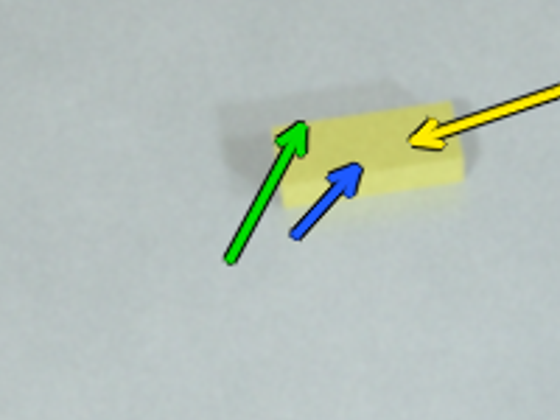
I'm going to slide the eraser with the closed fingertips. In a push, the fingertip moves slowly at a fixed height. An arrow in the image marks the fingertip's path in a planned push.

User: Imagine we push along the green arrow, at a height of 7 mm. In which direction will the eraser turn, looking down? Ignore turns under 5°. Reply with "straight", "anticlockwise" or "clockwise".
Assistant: clockwise

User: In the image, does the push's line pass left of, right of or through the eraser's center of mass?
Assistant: Left of it

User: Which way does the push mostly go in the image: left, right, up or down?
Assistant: up

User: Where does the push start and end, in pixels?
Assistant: From [230, 259] to [301, 127]
